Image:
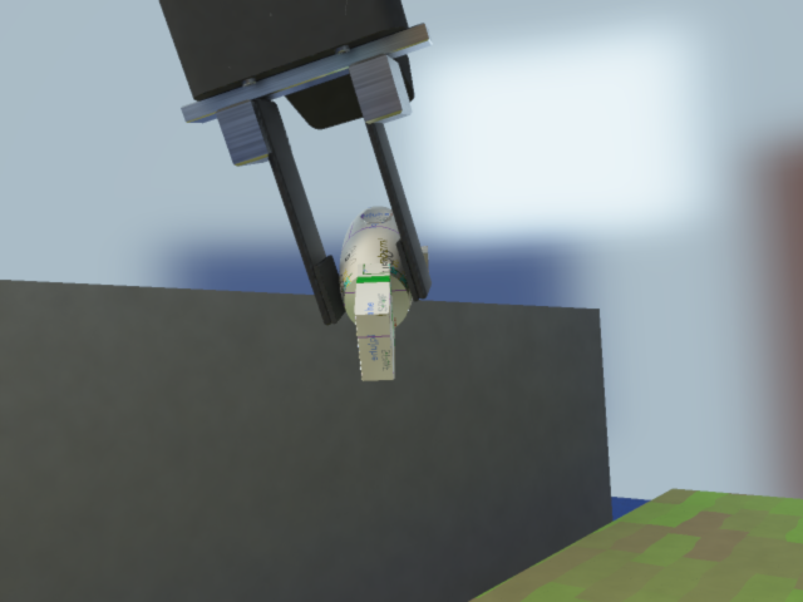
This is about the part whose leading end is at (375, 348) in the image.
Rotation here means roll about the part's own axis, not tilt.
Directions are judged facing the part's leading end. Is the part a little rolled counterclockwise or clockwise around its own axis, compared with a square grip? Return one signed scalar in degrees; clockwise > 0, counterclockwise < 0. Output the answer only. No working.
16
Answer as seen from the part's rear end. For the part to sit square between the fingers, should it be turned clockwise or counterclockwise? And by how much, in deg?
16 deg clockwise
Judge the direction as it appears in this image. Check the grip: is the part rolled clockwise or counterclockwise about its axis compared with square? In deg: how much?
16 deg clockwise
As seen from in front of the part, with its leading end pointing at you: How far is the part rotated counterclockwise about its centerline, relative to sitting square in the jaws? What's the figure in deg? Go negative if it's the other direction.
-16
